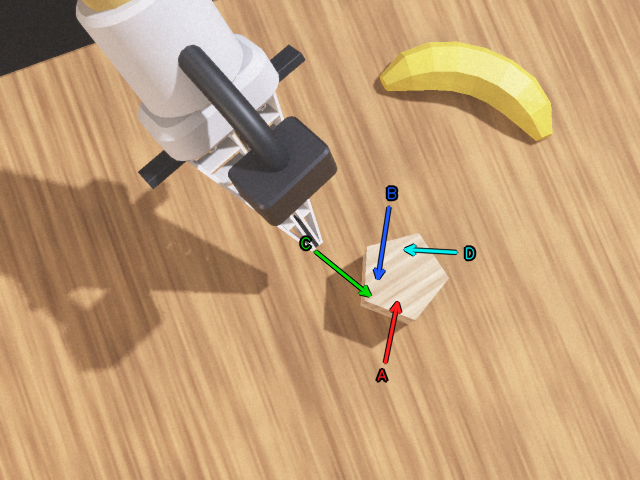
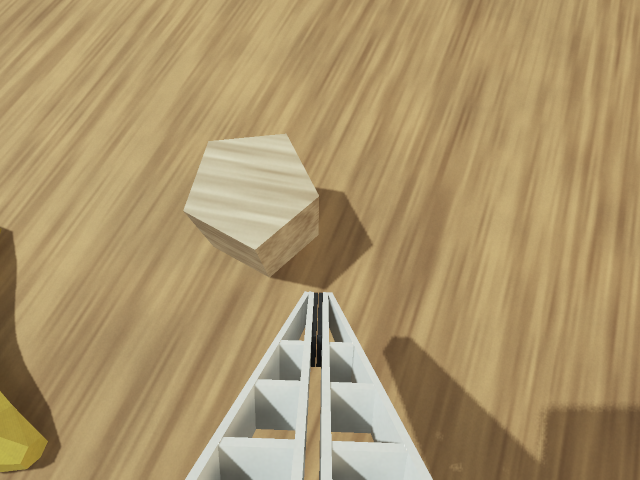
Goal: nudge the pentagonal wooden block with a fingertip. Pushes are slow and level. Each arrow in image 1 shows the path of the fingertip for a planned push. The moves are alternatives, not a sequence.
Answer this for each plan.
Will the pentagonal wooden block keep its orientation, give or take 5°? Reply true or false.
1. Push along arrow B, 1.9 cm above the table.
false
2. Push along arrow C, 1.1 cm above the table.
false
